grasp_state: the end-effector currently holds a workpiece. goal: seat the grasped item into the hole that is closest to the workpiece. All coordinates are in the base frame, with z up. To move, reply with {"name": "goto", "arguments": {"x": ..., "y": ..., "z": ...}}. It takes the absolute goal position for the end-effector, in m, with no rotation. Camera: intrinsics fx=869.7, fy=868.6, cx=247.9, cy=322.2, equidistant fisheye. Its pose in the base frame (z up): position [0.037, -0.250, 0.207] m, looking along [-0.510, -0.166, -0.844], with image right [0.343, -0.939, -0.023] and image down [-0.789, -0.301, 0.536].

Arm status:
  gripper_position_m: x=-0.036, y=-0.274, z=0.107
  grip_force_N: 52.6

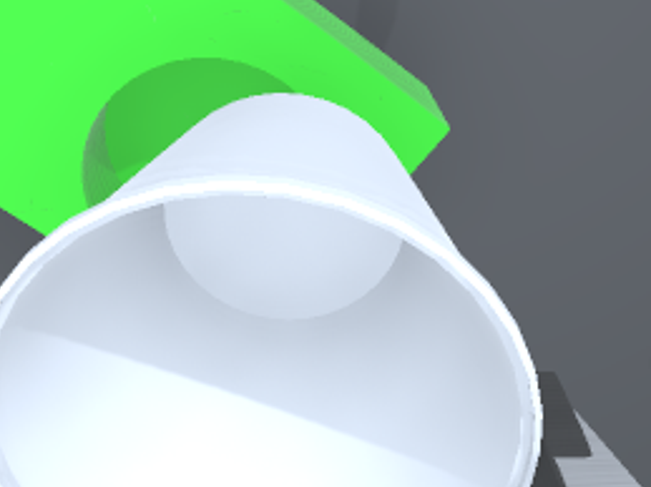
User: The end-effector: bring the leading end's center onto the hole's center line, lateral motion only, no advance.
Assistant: {"name": "goto", "arguments": {"x": -0.040, "y": -0.258, "z": 0.107}}

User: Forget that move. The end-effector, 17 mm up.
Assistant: {"name": "goto", "arguments": {"x": -0.036, "y": -0.274, "z": 0.124}}

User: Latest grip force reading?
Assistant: 52.6 N
